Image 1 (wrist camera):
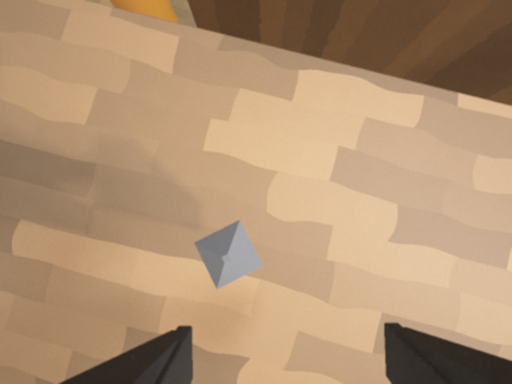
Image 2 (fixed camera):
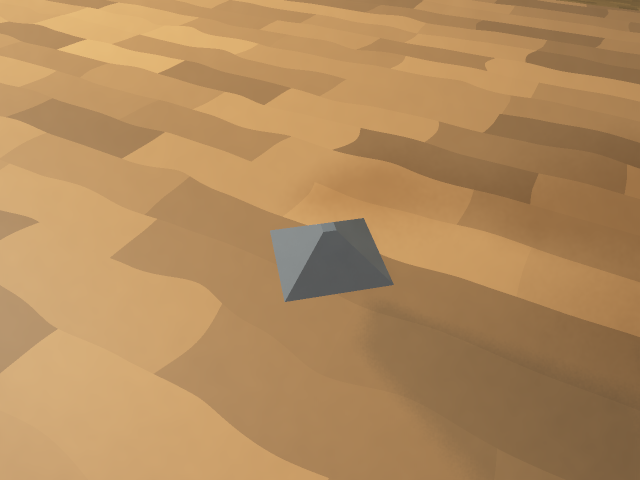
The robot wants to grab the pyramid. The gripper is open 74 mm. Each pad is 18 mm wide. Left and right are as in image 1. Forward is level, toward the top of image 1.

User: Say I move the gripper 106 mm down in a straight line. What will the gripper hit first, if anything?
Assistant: The pyramid
